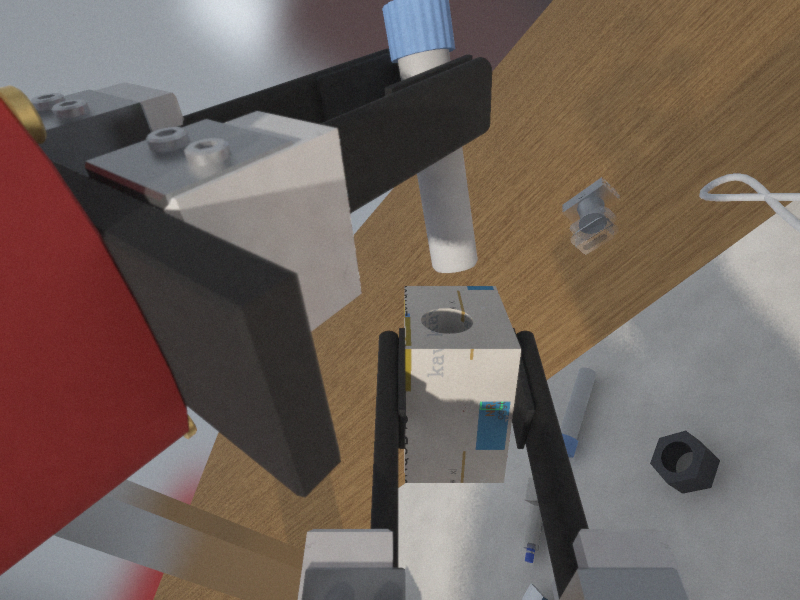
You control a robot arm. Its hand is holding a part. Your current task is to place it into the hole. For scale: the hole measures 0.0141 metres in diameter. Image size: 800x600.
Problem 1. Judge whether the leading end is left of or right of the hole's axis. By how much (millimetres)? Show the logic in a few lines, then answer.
Leading end at (455, 266), hole at (447, 320)
Gap along the axis ≈ 16.1 mm
Pushed straight in, it lands at (452, 321)
Its miss has a component of 5.4 px right
Scale that way ≈ 3.72 px/mm
Offset = 5.4 / 3.72 = 1.5 mm
=> right, 1.5 mm
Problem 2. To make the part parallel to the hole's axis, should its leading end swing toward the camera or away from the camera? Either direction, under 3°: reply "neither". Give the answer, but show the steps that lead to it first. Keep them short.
If it were straight, the part would be seen about 67° from end-on
It's seen about 74° from end-on
Its rear end leans 74 - 67 = 7° away from the camera, so its leading end points toward the camera
=> away
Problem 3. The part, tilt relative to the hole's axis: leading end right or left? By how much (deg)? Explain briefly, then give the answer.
Leading end at (455, 266)
50 mm back along its center line: (422, 53)
If it were straight, that would be at (467, 46)
The difference has a component of 45.1 px left
At about 4.63 px/mm, that's 45.1 / 4.63 = 9.7 mm
Its rear end leans asin(9.7 / 50) = 11° that way, so its leading end points right
=> right, 11°
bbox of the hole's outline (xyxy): [421, 308, 473, 333]
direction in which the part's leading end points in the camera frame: [0.18, 0.93, 0.32]
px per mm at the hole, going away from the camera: 1.8
